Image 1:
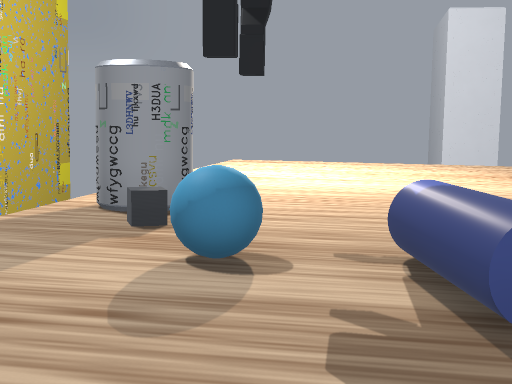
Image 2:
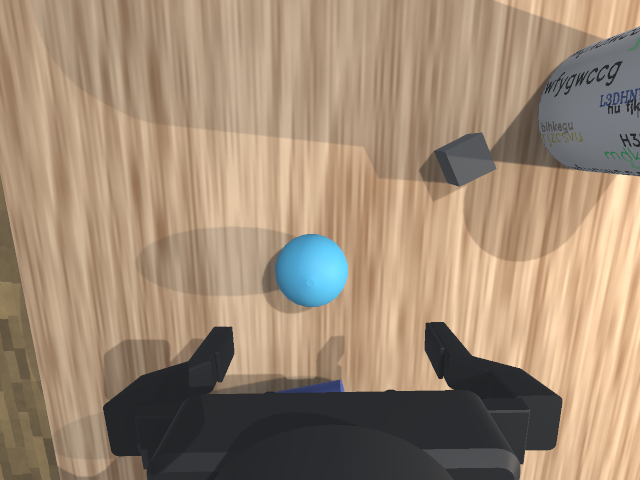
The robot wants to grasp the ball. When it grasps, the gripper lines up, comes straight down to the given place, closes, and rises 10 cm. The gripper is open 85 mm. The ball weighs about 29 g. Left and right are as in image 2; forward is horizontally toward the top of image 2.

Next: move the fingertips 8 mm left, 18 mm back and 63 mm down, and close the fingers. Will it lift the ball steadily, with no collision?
No.

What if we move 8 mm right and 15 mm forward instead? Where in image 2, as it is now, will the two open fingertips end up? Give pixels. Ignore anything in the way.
(249, 308) and (445, 303)

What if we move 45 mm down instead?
(252, 299) and (403, 296)

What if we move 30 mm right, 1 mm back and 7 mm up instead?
(299, 350) and (499, 346)

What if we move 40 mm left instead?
(145, 339) and (335, 335)
